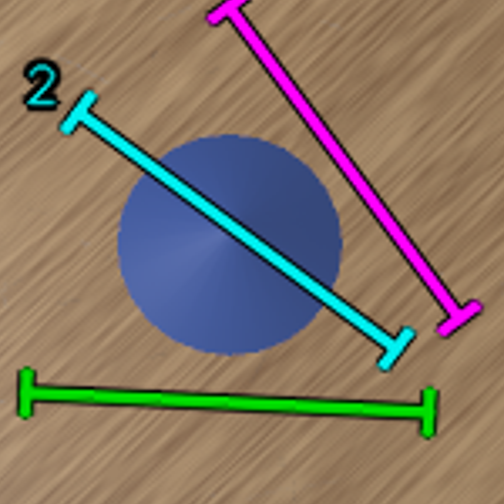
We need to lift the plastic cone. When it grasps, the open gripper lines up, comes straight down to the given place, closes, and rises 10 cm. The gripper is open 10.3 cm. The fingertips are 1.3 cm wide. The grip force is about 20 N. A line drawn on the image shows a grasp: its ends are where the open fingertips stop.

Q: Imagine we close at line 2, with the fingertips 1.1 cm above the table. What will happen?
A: It slips out of the fingers as they lift.
